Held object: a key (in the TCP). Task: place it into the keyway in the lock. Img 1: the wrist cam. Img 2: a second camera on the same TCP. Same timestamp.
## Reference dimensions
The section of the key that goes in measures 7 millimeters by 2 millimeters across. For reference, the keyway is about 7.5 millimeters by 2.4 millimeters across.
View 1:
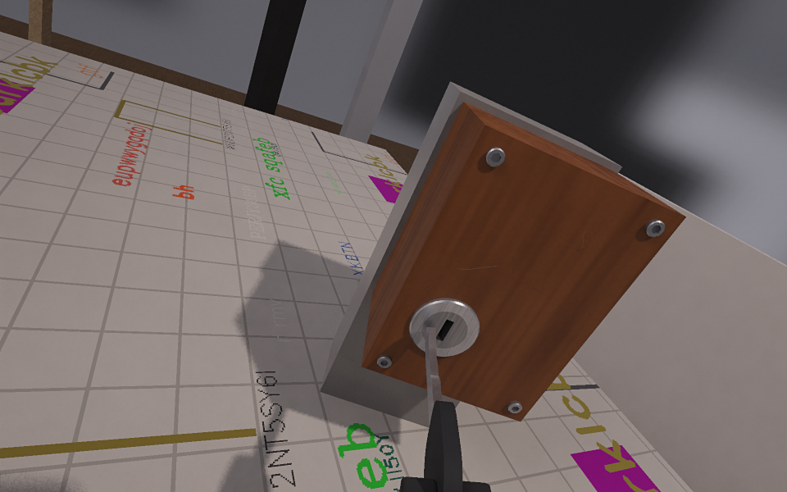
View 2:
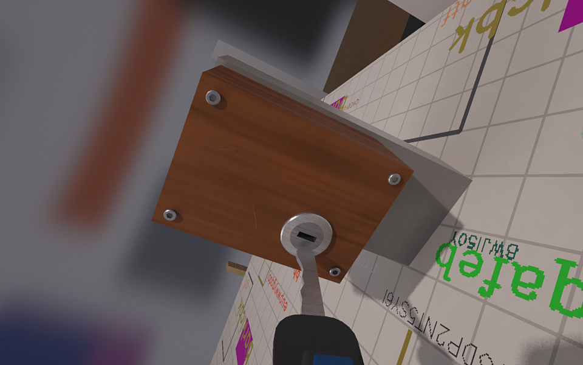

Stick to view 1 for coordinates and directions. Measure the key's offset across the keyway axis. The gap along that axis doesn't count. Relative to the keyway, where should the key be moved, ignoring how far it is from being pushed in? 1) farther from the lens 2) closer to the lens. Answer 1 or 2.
1
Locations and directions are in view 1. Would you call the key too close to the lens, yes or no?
Yes
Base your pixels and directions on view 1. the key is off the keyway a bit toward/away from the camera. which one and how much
toward, 2 mm
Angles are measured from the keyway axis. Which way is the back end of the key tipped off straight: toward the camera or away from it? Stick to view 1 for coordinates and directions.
The back end is tipped toward the camera.
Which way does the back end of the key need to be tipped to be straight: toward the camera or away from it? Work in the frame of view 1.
The back end needs to be tipped away from the camera.
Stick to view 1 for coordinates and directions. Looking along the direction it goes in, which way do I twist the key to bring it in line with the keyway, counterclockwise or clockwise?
Twist it 17° clockwise.
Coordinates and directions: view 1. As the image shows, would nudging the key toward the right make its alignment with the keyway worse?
No
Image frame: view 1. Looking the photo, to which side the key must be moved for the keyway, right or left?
Right
